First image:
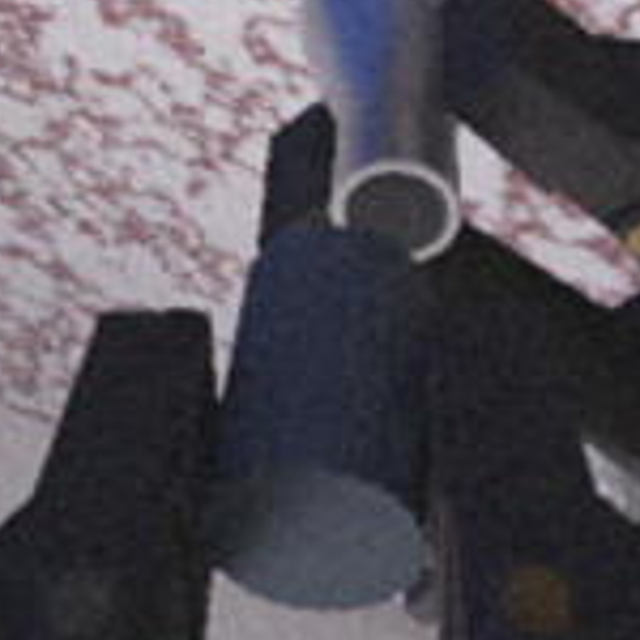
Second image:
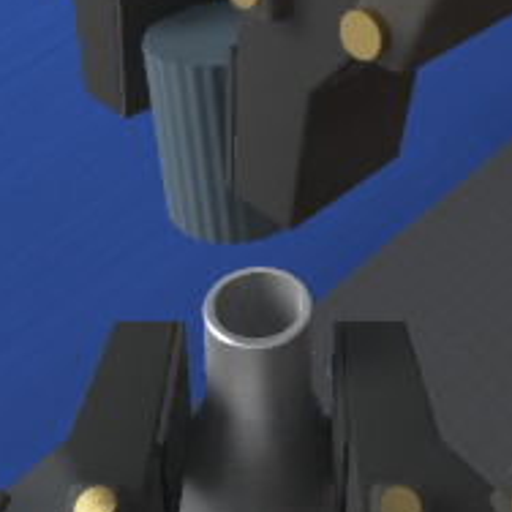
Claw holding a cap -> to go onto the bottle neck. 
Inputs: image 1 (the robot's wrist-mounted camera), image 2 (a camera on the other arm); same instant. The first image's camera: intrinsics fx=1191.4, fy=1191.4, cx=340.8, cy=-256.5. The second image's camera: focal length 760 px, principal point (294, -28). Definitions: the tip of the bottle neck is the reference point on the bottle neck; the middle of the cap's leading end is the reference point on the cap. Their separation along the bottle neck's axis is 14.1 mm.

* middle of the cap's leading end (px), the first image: (339, 292)
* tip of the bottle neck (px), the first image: (396, 213)
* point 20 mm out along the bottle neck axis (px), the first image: (392, 355)
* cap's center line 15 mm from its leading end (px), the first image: (324, 422)
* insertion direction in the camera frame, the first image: [0.06, -0.37, 0.93]
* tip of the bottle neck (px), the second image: (257, 303)
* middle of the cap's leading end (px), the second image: (238, 196)
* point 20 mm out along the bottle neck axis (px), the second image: (255, 184)
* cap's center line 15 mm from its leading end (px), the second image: (228, 105)
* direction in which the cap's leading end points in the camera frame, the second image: [0.07, 0.93, 0.35]
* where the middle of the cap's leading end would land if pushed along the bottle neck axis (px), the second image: (241, 275)
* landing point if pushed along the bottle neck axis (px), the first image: (346, 197)
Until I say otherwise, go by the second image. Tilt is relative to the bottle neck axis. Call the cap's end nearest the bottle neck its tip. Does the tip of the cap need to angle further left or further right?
Further left
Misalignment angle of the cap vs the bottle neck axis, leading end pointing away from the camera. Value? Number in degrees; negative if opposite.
1
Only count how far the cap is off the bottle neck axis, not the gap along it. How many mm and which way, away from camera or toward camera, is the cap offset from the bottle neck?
6 mm away from the camera.
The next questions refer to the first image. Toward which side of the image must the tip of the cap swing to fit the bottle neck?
Left
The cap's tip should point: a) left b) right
a
